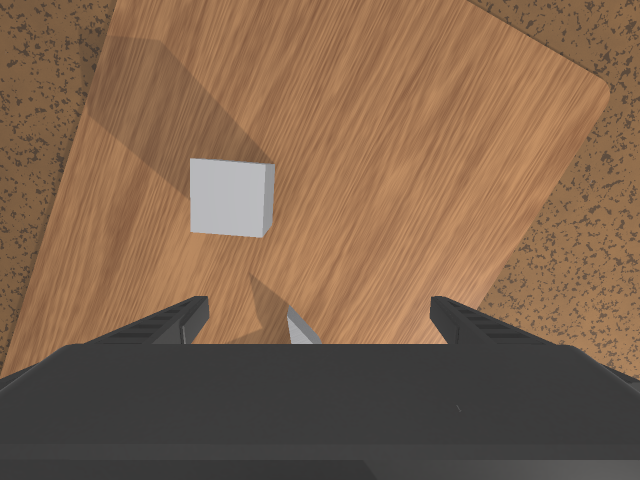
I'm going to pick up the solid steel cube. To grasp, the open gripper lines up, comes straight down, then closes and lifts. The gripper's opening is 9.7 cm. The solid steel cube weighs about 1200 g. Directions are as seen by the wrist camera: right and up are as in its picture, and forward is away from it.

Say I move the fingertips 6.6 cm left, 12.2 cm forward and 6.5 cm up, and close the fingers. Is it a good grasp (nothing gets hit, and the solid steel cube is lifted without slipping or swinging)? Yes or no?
Yes

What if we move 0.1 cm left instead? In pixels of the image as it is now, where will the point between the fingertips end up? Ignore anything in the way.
[318, 306]

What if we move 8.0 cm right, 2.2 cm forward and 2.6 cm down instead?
[478, 349]
